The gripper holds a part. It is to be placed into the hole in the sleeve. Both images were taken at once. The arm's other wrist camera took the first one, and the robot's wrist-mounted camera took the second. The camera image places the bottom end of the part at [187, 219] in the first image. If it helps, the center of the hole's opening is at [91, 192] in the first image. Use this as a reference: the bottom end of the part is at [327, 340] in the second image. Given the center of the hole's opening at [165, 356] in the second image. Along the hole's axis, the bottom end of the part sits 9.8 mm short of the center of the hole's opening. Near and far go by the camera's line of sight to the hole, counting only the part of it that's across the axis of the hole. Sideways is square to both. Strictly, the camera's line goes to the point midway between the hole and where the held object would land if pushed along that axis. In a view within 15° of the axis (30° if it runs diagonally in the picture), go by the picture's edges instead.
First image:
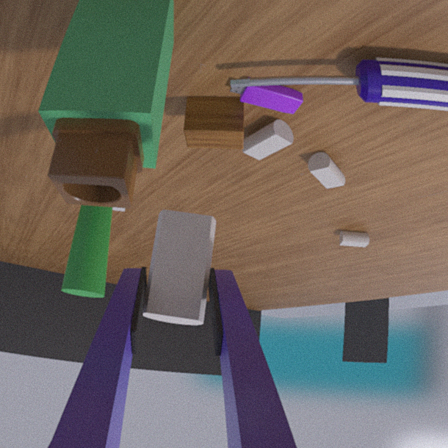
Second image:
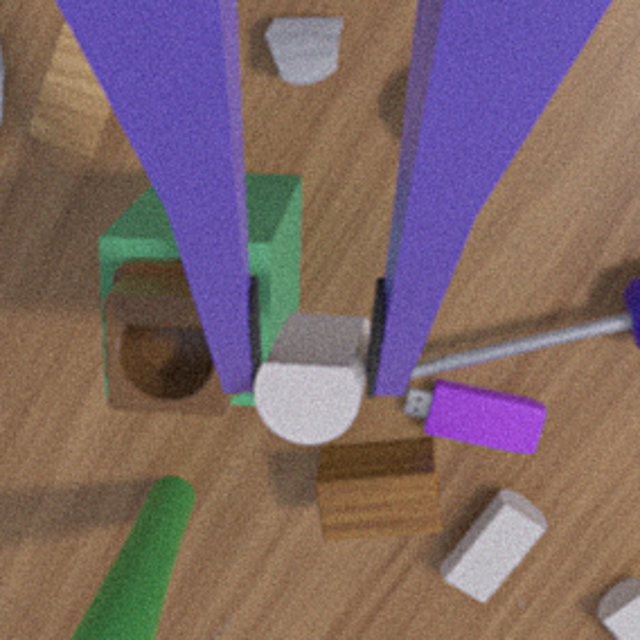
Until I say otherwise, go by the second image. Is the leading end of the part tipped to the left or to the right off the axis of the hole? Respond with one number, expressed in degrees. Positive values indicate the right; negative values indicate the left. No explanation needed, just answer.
3
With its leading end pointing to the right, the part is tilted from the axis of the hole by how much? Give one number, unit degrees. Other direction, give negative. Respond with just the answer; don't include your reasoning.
3
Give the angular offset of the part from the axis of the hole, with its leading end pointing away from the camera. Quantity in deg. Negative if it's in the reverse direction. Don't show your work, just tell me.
1
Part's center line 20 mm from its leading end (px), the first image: [177, 283]
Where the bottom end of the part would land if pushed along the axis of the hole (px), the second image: [330, 323]
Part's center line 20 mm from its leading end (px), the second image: [314, 374]
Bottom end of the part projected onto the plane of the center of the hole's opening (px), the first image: [190, 189]
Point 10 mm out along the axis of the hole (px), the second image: [155, 374]
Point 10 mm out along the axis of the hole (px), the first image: [86, 220]
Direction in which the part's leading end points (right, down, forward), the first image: [0.15, -0.96, 0.24]
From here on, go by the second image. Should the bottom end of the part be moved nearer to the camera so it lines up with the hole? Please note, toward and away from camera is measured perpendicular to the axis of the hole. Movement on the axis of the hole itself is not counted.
No
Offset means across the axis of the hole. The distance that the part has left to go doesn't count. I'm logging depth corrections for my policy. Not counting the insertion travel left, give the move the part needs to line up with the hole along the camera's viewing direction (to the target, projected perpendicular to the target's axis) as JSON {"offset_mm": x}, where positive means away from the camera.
{"offset_mm": 20}
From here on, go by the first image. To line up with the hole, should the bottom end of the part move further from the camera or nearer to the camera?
Further
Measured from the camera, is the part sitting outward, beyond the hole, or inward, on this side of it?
Inward
